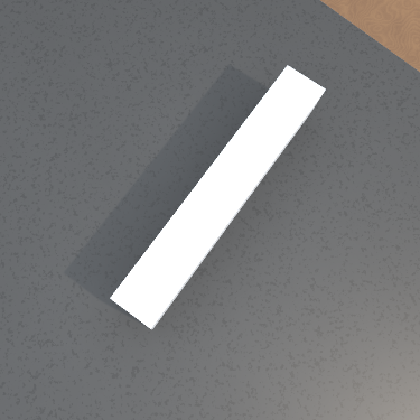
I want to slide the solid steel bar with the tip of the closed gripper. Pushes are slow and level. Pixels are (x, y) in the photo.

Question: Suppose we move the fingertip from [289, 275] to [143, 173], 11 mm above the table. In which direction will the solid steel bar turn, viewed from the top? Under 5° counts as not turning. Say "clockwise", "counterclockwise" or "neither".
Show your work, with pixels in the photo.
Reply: In the photo, it goes mostly left.
The center of mass is at [220, 196].
The push's line passes below the center of mass.
Pushing left, below the center of mass, turns it clockwise.
Answer: clockwise
